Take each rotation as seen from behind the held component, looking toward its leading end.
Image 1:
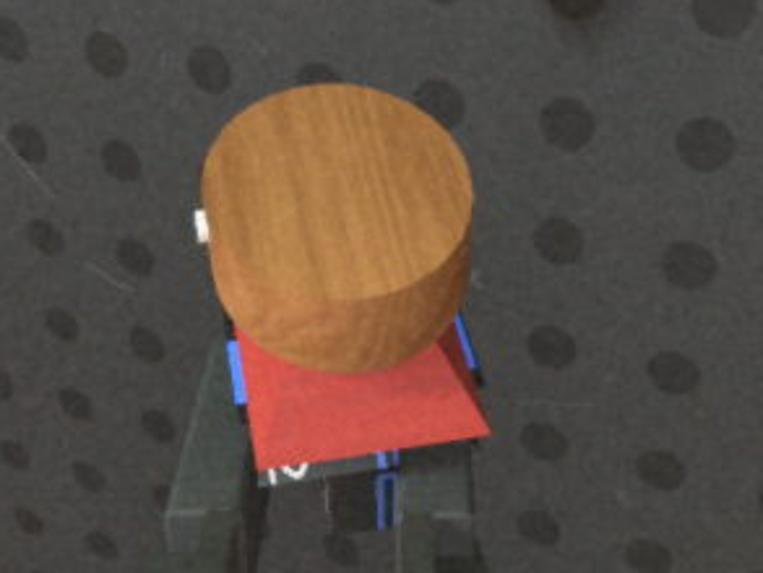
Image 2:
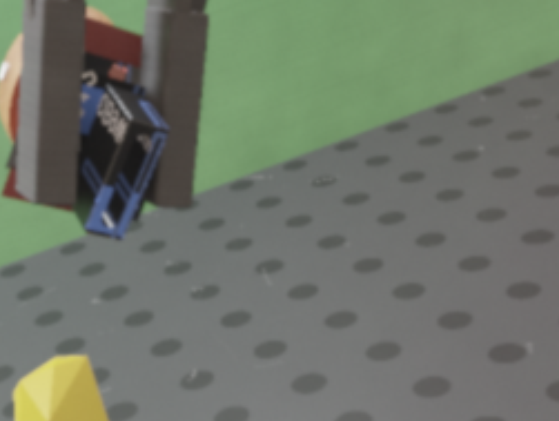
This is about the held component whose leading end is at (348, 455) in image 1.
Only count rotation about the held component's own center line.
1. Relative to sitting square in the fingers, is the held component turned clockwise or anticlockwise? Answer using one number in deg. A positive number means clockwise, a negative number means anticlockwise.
-12

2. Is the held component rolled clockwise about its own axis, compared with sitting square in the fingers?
no
